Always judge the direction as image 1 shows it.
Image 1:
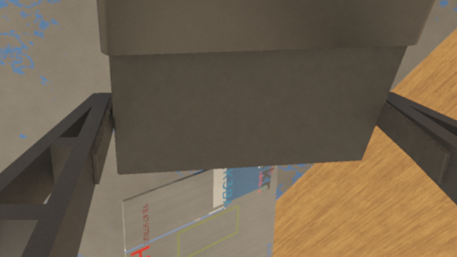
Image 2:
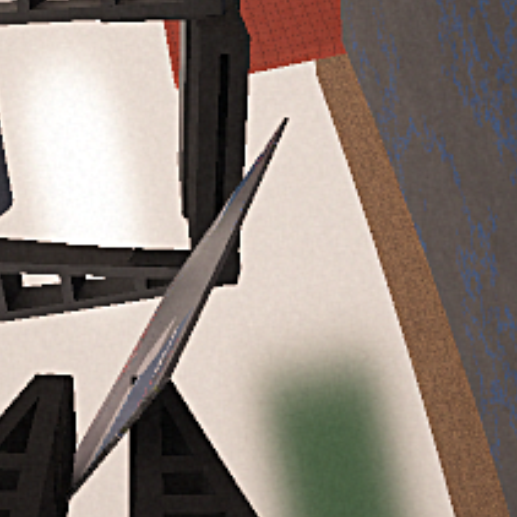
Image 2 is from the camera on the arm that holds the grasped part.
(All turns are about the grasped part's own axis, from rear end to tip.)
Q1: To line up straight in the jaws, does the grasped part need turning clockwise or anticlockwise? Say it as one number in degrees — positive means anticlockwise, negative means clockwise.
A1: -27.8

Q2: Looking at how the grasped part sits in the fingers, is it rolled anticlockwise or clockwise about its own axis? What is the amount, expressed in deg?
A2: anticlockwise, 27.8 degrees
